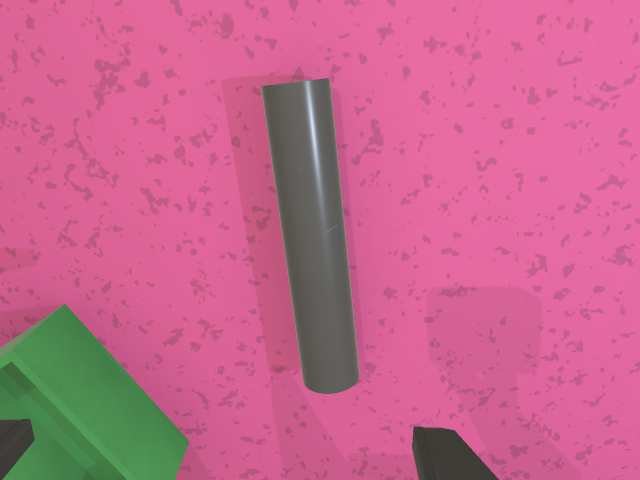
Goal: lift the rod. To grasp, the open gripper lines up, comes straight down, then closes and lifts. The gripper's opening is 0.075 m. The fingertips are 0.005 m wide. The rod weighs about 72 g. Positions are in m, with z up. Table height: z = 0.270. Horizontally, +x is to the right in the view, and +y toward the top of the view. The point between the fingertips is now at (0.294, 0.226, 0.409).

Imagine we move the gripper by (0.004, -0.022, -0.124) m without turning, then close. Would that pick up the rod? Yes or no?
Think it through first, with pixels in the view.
Open fingertips: (209, 283) and (376, 286)
Their height above the table: 0.015 m
Way in: clear.
The fingers overlap it by 0.012 m from their tips.
Width at the pads: 0.026 m
Once gripped, the pads press on it about 10° from head-on.
Weight: about 72 g
Center of mass: (315, 243), 0.020 m horizontally from the middle of where it's gripped
The pads can hold that.
Answer: Yes

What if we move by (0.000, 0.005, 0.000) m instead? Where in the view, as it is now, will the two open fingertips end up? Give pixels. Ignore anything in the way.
(28, 405) and (413, 413)

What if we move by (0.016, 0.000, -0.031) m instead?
(164, 348) and (457, 353)

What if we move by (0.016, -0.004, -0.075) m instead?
(205, 291) and (424, 294)

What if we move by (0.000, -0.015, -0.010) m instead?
(70, 452) and (401, 458)
